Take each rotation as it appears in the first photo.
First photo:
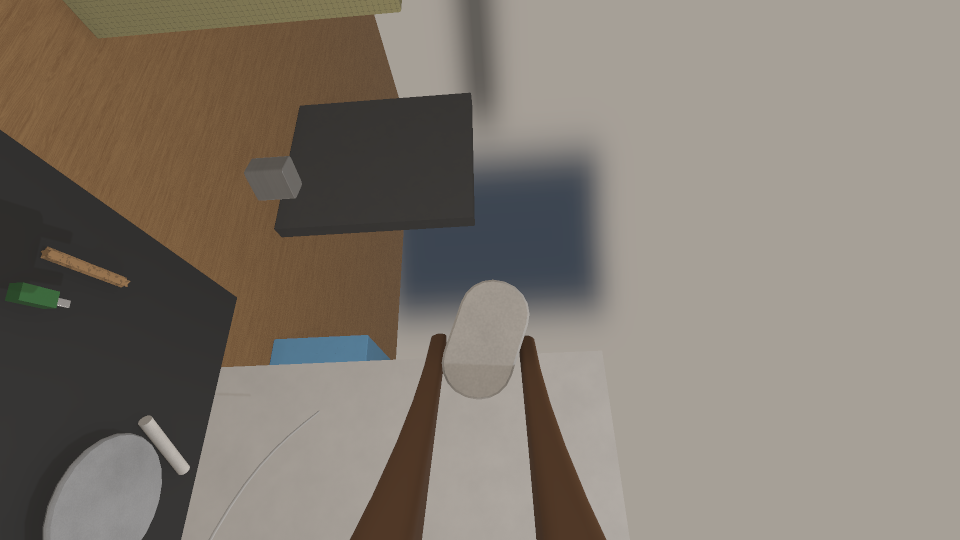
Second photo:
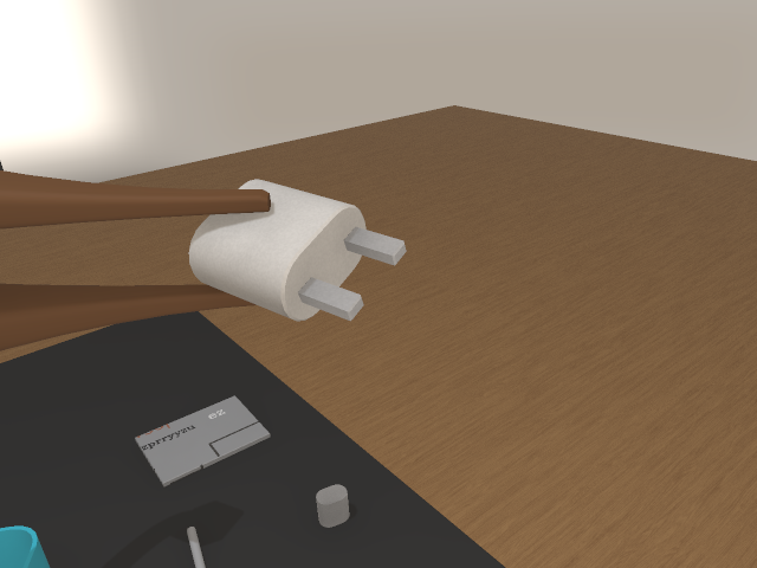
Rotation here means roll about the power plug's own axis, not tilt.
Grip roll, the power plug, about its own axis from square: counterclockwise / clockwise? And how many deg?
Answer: Clockwise, 18°
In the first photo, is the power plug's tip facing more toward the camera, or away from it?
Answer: Away
